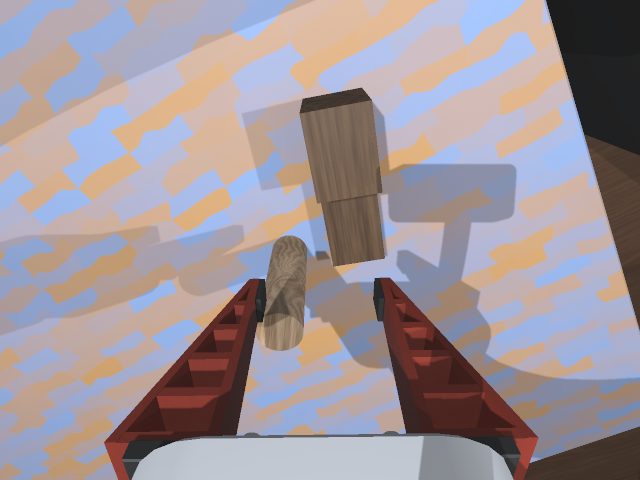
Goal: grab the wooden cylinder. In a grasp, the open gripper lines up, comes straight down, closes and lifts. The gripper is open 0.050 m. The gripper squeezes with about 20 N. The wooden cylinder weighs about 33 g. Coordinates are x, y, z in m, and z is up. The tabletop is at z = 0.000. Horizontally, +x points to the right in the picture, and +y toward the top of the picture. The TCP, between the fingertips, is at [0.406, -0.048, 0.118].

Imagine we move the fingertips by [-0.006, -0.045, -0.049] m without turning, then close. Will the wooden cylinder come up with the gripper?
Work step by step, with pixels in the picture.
Open fingertips: [269, 305] and [349, 304]
Their height above the table: 0.069 m
Way in: a finger hits the wooden cylinder at [262, 340].
Answer: No.
